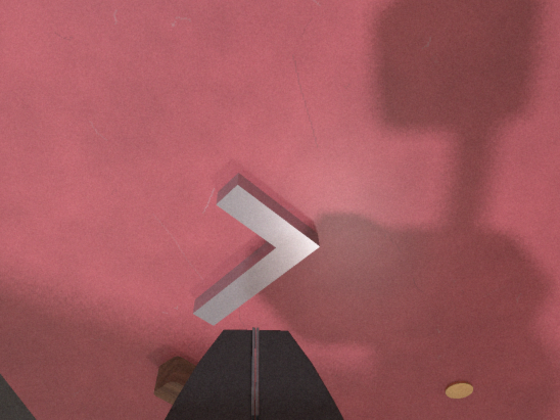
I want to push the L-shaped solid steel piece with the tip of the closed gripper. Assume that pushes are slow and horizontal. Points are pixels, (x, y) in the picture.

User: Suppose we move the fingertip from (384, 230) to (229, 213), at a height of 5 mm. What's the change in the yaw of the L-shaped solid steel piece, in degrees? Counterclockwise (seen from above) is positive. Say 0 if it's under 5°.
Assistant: 26
